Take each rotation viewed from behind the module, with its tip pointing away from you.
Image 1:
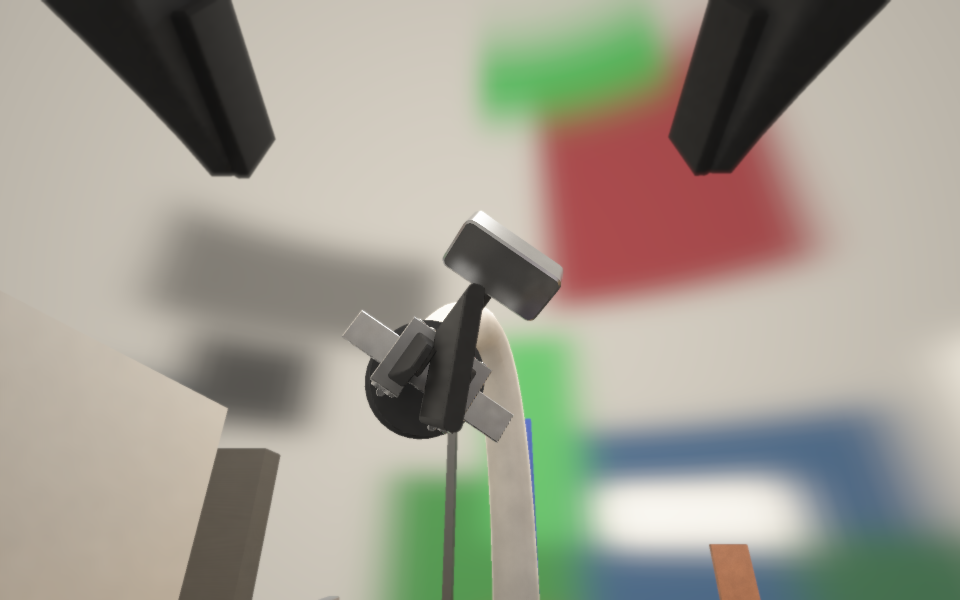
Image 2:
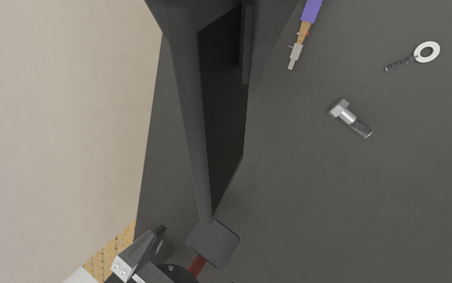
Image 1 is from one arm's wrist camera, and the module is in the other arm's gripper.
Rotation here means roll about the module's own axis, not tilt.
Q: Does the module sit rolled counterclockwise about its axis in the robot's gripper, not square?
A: No
